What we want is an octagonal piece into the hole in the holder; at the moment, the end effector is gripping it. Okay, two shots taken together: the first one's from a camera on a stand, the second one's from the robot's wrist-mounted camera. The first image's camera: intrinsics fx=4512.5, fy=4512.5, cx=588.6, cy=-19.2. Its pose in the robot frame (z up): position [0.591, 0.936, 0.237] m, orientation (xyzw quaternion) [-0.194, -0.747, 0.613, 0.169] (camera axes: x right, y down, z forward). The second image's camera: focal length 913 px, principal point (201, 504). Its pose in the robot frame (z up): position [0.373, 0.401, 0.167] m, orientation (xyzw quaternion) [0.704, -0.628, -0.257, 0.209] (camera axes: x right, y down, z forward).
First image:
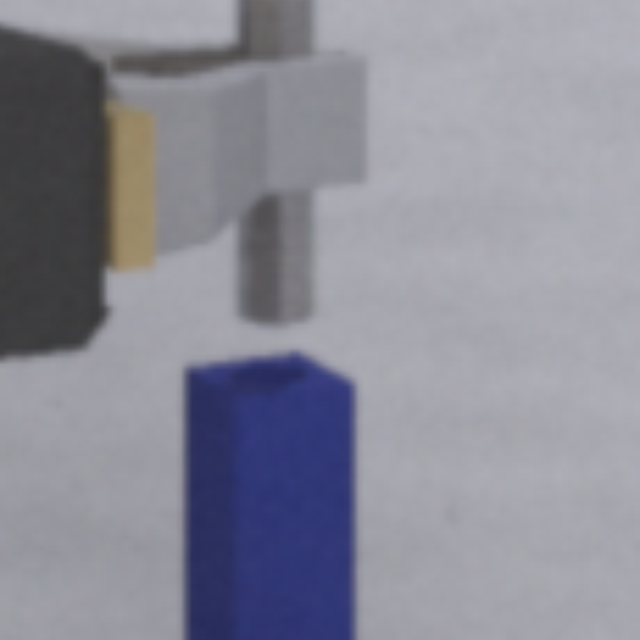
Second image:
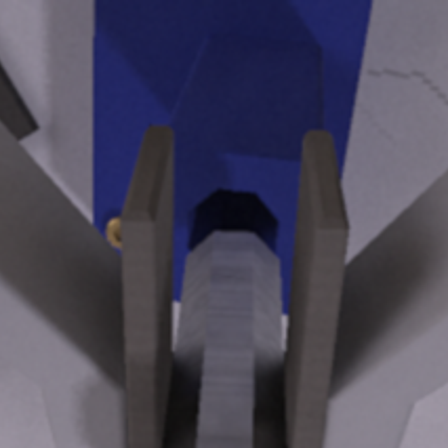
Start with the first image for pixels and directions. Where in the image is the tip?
(275, 318)

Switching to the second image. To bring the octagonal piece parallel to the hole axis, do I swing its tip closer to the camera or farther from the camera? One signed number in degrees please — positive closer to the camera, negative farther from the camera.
-1

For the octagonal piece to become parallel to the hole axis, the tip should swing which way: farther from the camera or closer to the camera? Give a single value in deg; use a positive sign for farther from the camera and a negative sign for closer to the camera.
1

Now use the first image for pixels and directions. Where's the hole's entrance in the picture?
(269, 374)

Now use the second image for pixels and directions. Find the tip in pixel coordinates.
(232, 274)

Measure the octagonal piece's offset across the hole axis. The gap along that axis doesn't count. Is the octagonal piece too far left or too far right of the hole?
right

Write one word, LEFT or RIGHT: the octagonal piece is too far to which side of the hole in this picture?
RIGHT

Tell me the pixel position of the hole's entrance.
(232, 234)

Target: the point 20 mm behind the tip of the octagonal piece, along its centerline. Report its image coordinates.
(227, 375)

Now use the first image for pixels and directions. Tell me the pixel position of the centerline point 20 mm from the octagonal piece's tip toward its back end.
(275, 172)

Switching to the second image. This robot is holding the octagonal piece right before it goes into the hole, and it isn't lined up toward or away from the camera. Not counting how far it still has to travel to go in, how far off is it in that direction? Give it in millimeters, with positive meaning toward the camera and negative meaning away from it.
-1.2 mm

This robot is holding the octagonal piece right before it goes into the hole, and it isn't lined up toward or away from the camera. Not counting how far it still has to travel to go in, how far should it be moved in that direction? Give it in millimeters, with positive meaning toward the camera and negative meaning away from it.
+1.2 mm

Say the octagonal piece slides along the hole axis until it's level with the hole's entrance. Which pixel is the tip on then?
(237, 246)

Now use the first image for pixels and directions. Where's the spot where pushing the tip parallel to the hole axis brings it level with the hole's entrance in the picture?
(275, 371)

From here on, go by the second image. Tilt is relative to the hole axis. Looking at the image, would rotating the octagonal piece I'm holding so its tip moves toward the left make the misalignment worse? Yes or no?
Yes

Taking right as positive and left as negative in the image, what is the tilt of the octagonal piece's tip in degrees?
-3°

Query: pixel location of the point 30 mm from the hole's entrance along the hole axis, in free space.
(207, 369)

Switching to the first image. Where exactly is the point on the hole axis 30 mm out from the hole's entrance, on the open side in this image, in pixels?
(269, 158)

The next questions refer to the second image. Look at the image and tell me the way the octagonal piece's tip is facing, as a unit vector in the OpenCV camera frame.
[0.05, -0.64, 0.76]
